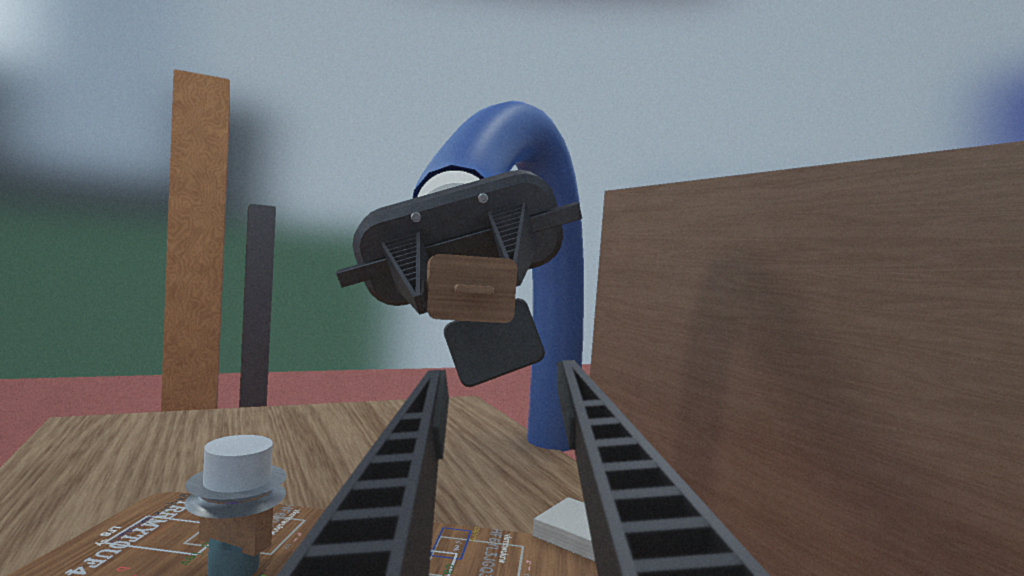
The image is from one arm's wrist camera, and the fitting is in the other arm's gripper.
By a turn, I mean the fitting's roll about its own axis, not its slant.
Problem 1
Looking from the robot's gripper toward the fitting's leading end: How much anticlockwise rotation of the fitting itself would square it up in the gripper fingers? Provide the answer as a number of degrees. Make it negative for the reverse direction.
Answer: -20
